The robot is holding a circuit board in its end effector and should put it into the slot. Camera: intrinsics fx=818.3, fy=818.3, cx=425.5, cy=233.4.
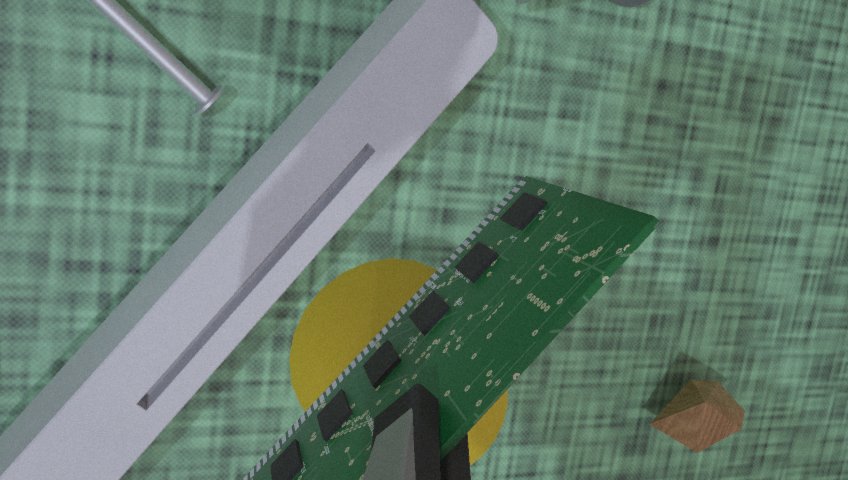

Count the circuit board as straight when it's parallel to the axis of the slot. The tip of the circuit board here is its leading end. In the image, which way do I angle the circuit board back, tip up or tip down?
Tip up
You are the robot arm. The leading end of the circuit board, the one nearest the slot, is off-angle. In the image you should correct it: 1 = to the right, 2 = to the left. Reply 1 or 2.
2
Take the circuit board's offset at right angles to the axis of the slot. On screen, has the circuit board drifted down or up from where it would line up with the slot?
Up
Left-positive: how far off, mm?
-11.8 mm
